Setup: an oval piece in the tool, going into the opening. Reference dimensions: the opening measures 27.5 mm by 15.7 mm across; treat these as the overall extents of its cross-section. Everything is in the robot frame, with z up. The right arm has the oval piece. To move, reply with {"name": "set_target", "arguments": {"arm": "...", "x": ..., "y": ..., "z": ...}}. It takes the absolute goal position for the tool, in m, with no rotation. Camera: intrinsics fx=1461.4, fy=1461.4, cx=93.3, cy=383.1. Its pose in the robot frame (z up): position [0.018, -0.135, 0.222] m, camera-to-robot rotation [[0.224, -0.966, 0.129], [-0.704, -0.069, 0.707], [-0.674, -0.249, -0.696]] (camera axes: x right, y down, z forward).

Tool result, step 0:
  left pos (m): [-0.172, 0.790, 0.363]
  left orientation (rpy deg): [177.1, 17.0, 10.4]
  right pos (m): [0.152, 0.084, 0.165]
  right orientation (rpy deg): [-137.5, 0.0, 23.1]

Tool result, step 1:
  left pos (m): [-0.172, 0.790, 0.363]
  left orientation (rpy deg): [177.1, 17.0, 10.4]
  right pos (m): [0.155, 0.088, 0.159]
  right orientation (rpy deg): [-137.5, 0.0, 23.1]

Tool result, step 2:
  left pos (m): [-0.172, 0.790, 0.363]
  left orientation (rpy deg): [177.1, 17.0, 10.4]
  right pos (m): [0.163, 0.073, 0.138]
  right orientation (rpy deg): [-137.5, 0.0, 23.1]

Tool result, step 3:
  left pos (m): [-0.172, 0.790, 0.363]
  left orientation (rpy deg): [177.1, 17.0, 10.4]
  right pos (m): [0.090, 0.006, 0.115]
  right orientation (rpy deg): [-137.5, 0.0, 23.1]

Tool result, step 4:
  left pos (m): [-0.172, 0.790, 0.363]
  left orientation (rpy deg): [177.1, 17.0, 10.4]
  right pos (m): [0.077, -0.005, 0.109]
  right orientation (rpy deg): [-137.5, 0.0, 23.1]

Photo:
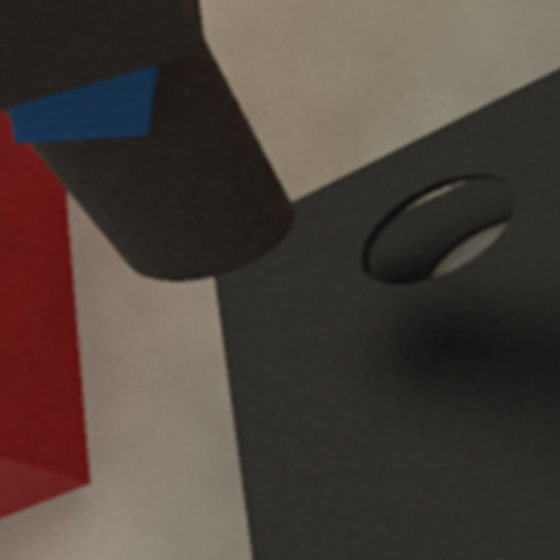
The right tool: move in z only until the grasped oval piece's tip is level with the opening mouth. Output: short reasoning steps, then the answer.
Now at [0.077, -0.005, 0.109]
Move by [0.000, 0.000, -0.030]
x: 0.077 + 0.000 = 0.077
y: -0.005 + 0.000 = -0.005
z: 0.109 - 0.030 = 0.079
Final answer: {"name": "set_target", "arguments": {"arm": "right", "x": 0.077, "y": -0.005, "z": 0.079}}
